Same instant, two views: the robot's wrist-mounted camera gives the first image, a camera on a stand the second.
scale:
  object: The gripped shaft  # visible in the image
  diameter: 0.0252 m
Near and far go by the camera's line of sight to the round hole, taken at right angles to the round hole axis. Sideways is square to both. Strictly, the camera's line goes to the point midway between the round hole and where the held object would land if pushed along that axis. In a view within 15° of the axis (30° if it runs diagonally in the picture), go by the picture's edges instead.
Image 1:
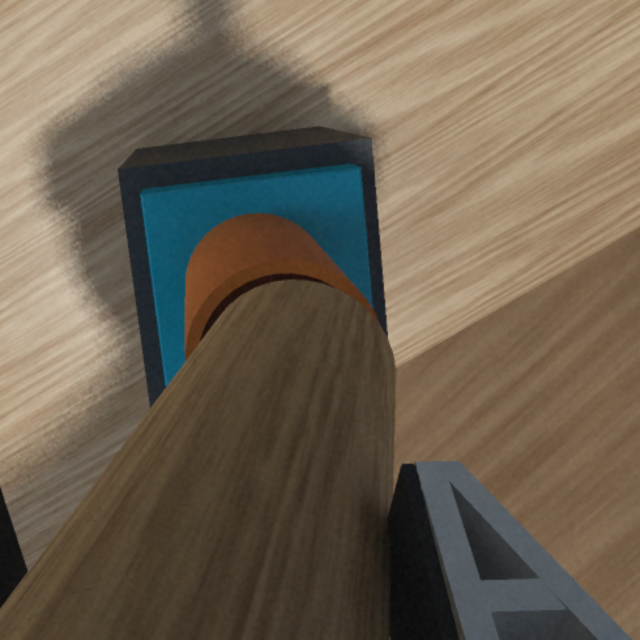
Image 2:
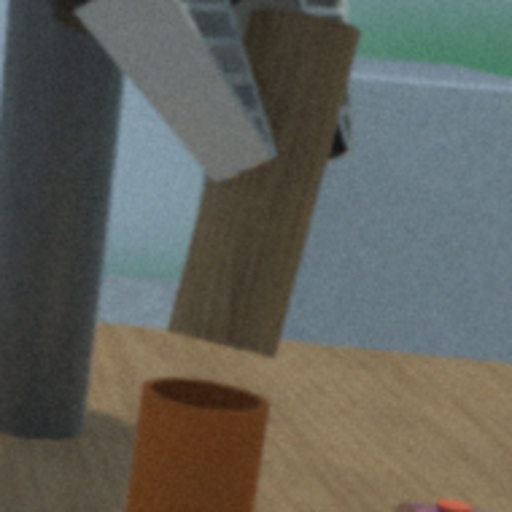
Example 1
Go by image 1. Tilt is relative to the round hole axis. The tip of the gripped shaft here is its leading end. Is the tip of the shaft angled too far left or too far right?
Too far right
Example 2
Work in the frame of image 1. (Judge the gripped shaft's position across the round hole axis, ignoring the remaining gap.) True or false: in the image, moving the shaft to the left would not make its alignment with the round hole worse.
True
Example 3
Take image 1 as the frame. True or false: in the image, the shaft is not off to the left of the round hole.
True
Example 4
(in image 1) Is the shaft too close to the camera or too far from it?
Too close
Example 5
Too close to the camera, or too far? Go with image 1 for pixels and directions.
Too close.
